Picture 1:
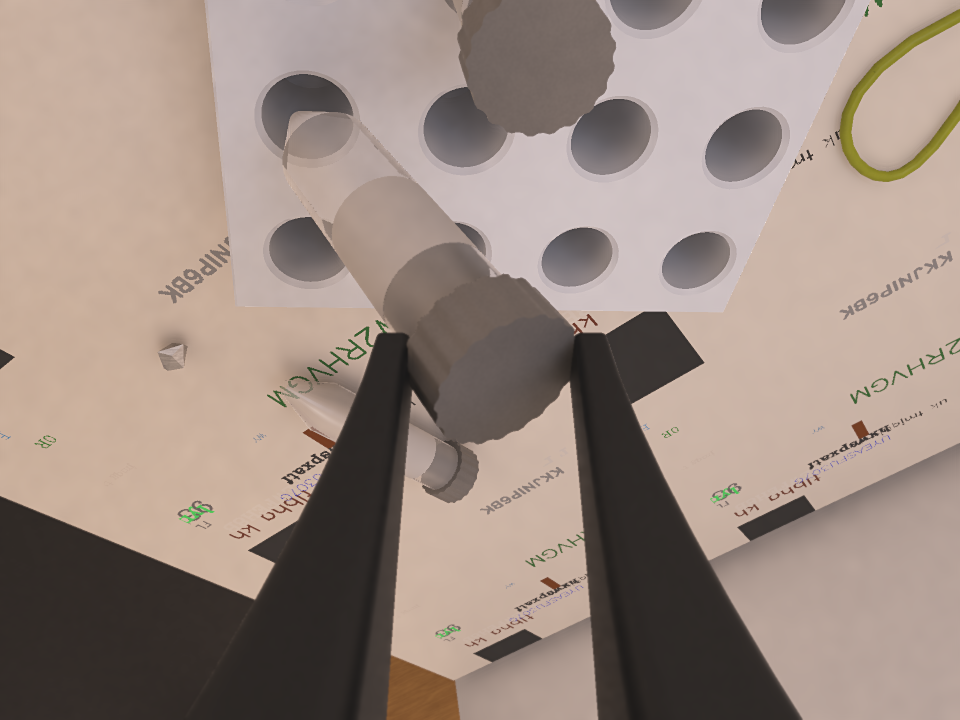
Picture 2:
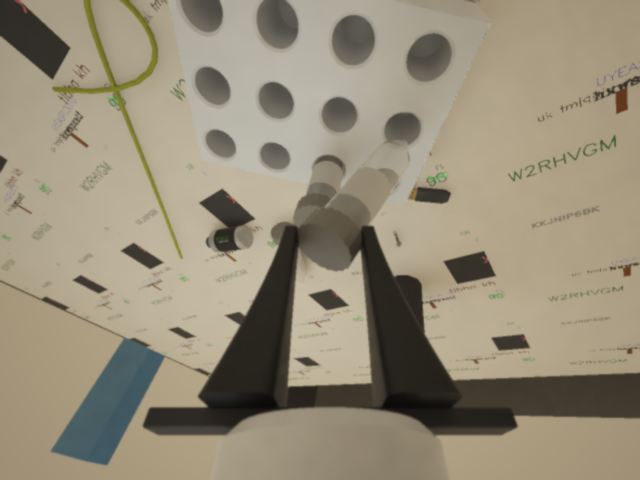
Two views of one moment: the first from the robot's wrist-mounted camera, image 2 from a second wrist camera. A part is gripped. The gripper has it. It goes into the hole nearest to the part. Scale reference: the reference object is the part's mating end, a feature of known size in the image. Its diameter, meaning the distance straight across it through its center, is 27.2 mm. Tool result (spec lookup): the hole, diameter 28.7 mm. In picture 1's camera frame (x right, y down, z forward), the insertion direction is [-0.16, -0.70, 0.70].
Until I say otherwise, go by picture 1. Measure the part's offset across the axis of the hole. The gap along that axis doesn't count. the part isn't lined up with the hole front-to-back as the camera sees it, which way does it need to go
back, away from the camera
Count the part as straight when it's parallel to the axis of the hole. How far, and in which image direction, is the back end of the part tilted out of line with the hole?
20° to the right
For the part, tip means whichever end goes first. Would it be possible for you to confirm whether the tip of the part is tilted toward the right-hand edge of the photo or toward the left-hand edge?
It is tilted toward the left-hand edge.
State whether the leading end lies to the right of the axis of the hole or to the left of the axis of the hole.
Left
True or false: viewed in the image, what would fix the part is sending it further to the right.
True
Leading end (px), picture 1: [300, 121]
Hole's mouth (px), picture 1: [308, 121]
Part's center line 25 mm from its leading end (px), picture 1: [330, 159]
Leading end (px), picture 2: [403, 143]
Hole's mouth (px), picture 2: [402, 131]
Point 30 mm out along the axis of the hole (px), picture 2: [402, 151]
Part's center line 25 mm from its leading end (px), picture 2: [391, 159]
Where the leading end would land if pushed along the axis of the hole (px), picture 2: [403, 137]
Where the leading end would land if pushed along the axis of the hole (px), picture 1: [300, 106]
